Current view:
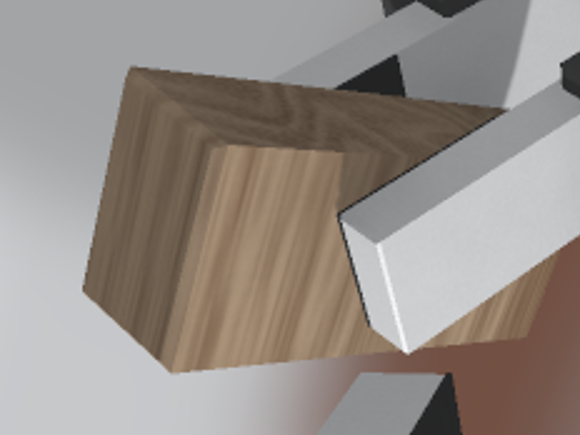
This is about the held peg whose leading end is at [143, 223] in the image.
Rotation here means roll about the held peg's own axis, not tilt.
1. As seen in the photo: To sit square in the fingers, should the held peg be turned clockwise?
No
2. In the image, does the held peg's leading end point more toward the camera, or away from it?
Toward
